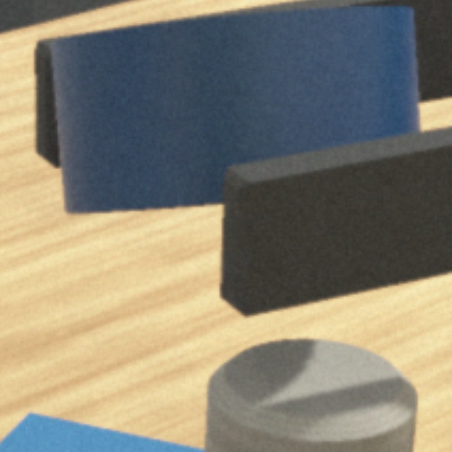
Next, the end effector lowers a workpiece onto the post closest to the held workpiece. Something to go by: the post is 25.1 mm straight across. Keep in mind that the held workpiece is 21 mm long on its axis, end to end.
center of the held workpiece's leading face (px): (242, 198)
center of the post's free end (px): (313, 376)
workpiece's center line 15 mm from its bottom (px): (233, 74)
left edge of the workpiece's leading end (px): (65, 213)
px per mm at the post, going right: 8.5
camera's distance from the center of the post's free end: 24.5 cm
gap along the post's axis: 18 mm
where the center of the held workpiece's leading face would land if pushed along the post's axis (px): (235, 330)
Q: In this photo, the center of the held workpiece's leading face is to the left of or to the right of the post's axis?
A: left
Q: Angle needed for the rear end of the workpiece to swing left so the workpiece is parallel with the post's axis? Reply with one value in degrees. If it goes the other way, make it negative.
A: -7
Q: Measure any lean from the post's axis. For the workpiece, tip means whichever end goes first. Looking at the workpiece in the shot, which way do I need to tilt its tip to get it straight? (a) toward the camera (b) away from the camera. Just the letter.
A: b
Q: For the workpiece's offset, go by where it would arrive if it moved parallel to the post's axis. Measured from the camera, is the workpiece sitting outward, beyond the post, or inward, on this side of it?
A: Outward
